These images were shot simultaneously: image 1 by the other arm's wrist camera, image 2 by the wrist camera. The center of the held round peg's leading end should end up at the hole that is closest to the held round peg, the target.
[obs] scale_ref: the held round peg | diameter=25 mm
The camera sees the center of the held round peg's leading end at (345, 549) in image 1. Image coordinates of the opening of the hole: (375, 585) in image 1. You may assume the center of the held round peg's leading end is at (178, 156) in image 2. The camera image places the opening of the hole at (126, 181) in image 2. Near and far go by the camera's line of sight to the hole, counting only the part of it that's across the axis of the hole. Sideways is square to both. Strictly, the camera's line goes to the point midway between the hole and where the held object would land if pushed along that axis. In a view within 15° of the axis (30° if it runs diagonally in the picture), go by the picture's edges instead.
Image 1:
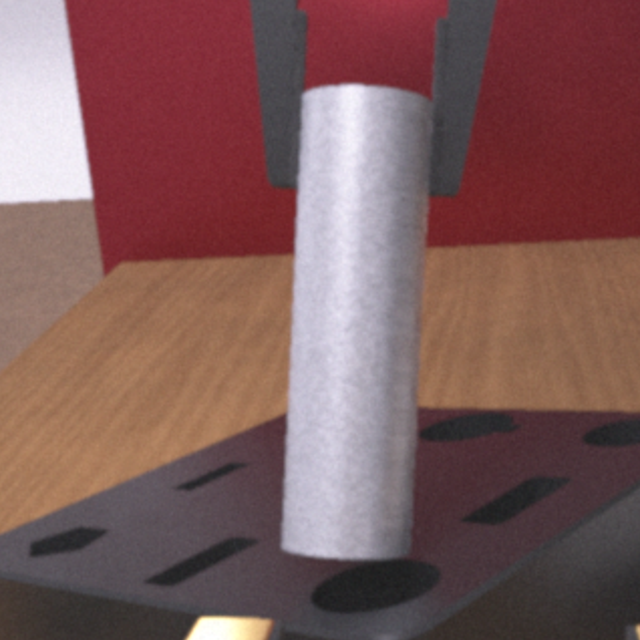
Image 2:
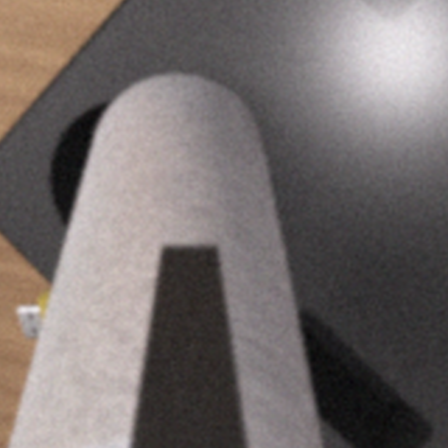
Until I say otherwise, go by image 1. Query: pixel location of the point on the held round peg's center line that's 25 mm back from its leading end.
(352, 421)
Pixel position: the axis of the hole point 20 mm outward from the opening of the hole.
(355, 486)
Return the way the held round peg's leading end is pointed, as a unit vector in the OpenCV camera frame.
[-0.05, 1.00, 0.05]
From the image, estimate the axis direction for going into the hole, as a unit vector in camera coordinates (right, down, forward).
[0.18, 0.95, 0.26]
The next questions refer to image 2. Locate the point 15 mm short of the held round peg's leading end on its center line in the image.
(176, 194)
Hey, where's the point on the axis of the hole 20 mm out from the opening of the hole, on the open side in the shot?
(85, 199)
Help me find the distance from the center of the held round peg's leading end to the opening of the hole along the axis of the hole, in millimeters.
4.9 mm
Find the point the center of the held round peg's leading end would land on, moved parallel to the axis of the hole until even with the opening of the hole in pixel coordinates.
(185, 152)
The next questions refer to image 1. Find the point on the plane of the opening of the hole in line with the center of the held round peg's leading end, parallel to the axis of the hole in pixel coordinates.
(350, 572)
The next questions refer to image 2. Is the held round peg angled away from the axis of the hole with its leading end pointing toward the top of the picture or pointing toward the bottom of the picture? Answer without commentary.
up
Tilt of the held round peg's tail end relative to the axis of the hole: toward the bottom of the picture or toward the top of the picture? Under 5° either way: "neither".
down
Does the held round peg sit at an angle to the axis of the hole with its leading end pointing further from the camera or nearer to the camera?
further
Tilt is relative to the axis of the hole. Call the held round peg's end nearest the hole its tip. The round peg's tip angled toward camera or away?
away
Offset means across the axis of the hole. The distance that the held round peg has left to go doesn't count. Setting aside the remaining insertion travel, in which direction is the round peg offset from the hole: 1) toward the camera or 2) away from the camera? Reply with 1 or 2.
1
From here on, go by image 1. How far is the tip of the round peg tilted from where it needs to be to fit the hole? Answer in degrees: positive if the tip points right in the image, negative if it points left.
-14°
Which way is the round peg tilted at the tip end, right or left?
Left
